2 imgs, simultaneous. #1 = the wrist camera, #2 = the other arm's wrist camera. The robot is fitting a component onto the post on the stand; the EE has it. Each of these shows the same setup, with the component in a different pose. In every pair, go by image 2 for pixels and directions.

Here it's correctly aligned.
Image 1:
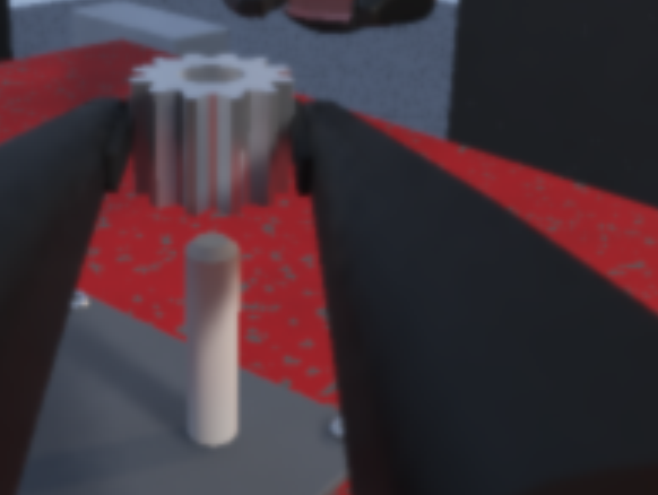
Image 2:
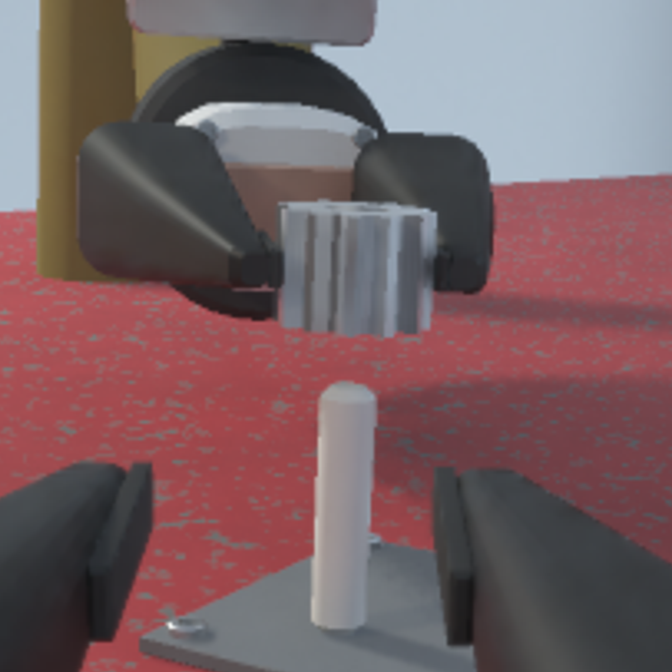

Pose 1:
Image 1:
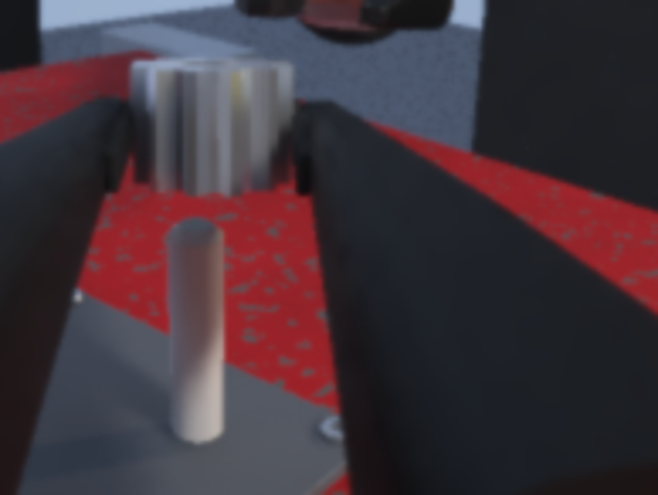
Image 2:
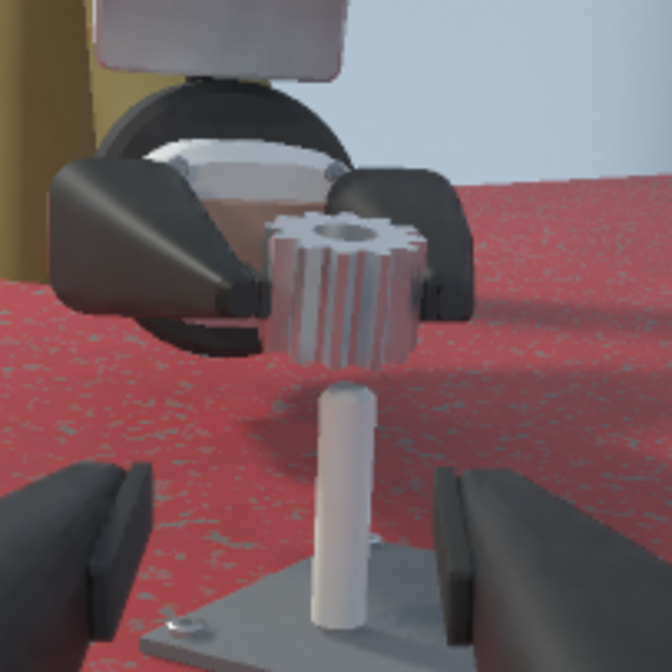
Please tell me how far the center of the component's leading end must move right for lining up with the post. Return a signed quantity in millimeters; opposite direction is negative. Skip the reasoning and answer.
2.2
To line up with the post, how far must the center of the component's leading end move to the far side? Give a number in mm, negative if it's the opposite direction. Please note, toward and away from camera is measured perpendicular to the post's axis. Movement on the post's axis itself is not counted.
2.2
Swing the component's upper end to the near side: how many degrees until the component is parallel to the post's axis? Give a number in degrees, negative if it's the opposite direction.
-8
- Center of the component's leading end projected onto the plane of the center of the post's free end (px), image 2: (334, 388)

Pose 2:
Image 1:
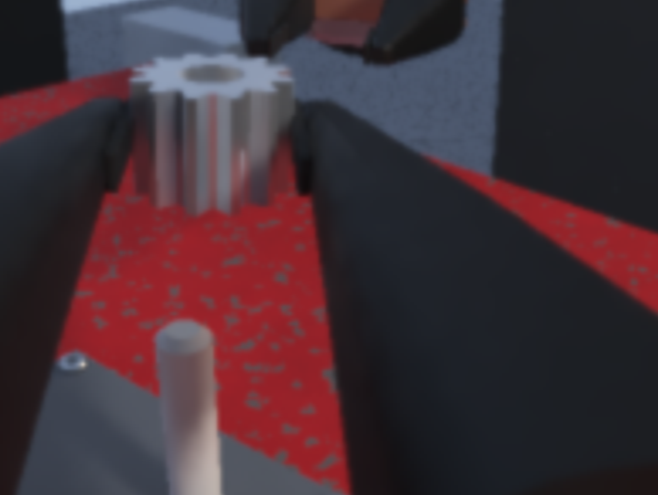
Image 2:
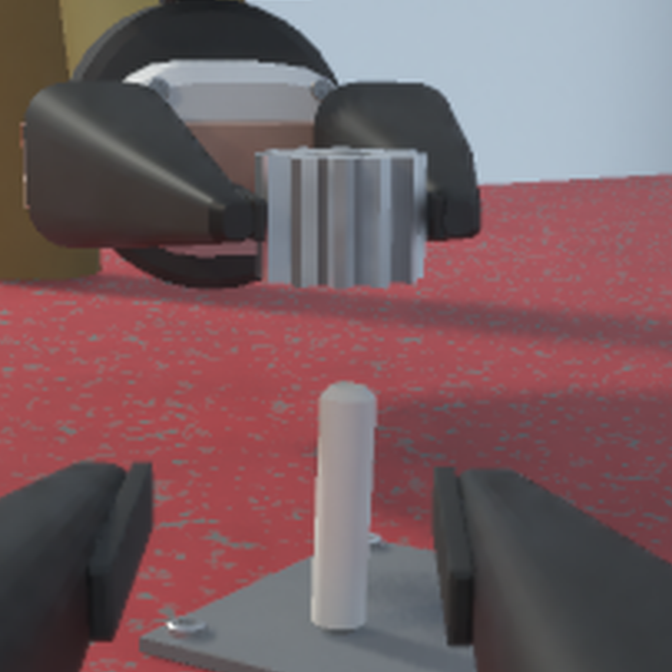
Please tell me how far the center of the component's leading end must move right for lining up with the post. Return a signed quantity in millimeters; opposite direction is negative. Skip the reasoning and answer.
2.1
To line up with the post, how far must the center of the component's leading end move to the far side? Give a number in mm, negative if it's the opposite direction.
13.4
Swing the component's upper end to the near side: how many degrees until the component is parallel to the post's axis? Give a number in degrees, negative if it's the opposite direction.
-1
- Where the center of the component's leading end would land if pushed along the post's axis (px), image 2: (334, 402)

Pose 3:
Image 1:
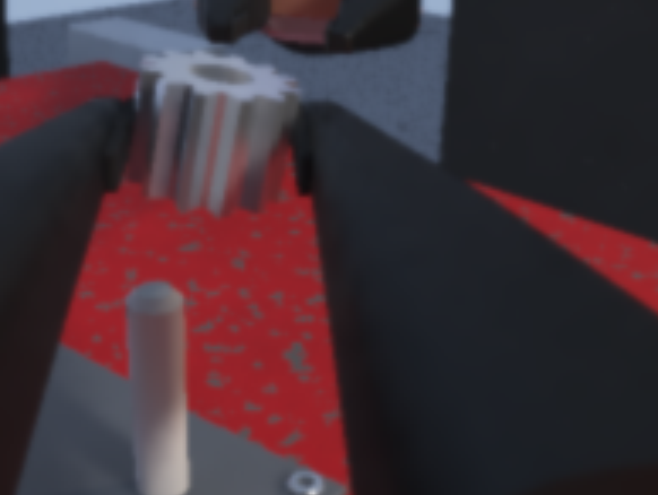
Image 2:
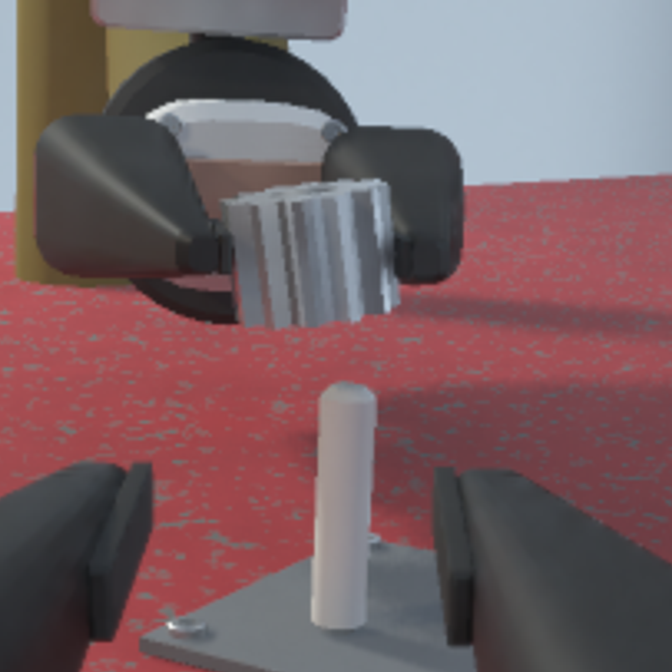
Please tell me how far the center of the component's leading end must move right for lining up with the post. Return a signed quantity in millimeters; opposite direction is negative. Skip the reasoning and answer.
5.3
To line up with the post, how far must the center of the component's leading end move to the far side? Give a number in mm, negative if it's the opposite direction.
12.1
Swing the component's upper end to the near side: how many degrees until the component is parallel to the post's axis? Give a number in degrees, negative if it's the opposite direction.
-1
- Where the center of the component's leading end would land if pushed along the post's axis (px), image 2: (314, 400)

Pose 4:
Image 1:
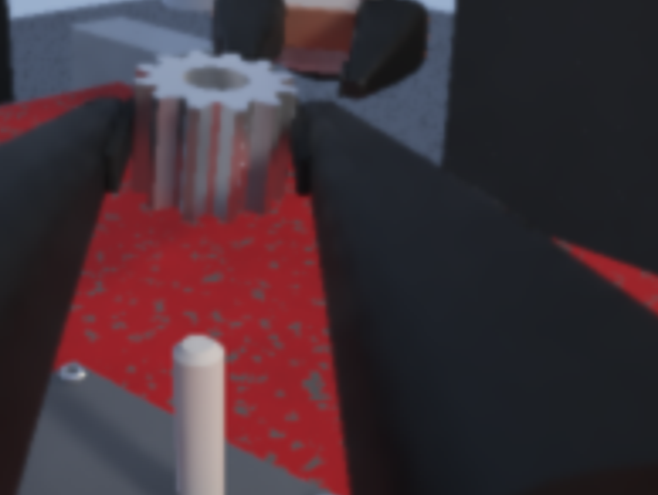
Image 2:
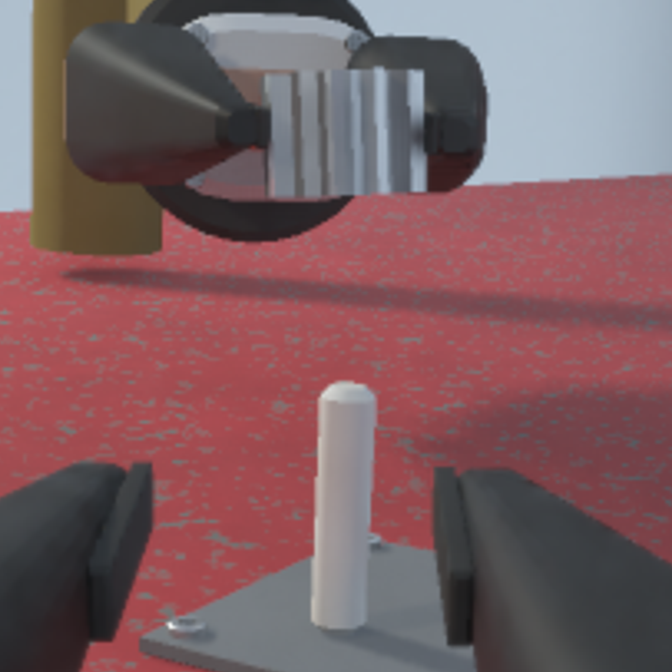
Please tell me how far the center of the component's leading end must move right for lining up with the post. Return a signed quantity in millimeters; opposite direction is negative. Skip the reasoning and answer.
1.9
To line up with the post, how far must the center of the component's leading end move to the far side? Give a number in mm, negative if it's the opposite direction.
0.3
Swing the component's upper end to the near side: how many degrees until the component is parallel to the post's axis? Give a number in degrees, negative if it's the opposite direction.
4
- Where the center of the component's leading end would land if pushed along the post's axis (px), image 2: (337, 385)
